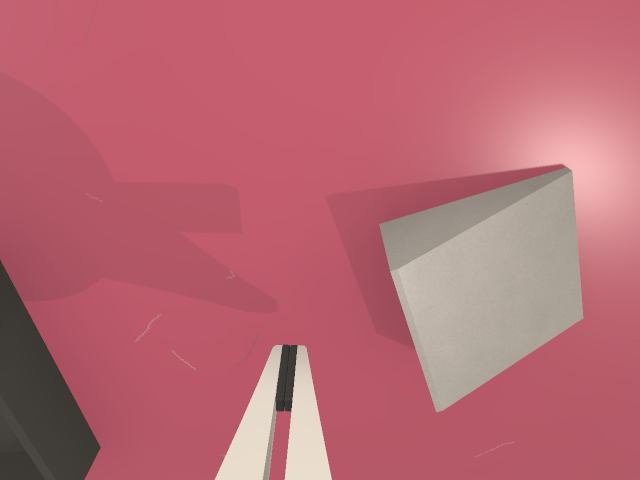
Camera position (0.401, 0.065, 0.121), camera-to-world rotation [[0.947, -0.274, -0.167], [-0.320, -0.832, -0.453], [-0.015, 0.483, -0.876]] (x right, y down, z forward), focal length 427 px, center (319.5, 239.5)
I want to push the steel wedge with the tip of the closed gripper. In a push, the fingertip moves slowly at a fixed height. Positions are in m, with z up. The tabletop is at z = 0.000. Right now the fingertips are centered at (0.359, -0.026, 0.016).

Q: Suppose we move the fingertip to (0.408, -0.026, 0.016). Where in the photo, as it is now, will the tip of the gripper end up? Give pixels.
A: (439, 314)

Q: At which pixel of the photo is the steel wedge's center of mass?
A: (469, 293)

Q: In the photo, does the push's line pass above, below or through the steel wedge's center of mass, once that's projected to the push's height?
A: Through it

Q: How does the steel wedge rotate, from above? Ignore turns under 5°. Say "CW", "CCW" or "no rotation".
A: no rotation

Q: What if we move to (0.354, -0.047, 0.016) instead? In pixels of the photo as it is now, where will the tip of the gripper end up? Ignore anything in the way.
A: (297, 396)

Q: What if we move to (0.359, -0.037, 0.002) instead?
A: (303, 345)

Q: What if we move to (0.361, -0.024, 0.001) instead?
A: (298, 315)

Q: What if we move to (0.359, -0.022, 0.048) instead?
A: (275, 427)

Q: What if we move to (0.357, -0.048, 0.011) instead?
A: (307, 385)

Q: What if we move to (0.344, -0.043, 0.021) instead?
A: (266, 407)
